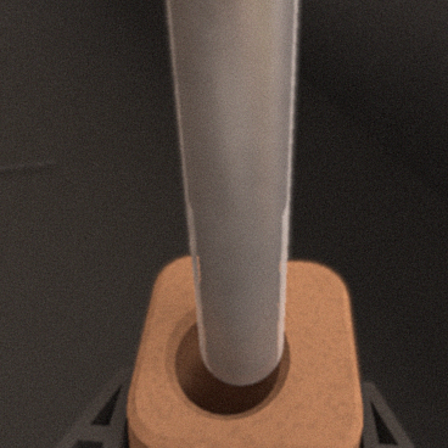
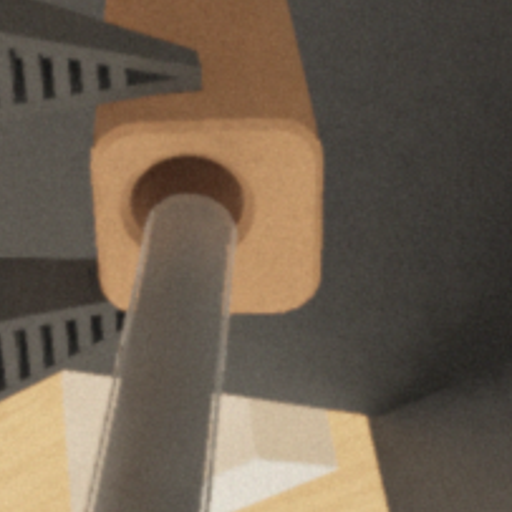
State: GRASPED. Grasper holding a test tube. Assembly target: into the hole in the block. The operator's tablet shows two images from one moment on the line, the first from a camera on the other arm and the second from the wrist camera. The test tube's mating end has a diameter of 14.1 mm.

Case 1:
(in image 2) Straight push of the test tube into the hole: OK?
No. Swing the test tube's rear end 7 degrees to the right and 2 degrees away from the viewer, pivoting on its leading end. Shift the test tube 2.3 mm toward the viewer. Then guide it straight in.
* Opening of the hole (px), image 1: (228, 352)
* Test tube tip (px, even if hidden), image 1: (241, 343)
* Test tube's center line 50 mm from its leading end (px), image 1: (235, 119)
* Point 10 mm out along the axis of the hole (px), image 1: (229, 312)
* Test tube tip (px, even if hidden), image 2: (191, 228)
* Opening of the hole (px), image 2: (187, 209)
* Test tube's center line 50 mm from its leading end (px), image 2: (152, 475)
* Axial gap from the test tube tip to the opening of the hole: 1.9 mm
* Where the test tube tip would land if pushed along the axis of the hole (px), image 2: (191, 221)
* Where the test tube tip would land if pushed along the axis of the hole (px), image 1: (241, 350)

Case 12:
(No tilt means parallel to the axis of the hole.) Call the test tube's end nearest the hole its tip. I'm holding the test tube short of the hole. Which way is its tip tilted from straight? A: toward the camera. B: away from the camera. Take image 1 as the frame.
B

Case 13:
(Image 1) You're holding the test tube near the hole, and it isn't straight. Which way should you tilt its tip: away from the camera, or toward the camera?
toward
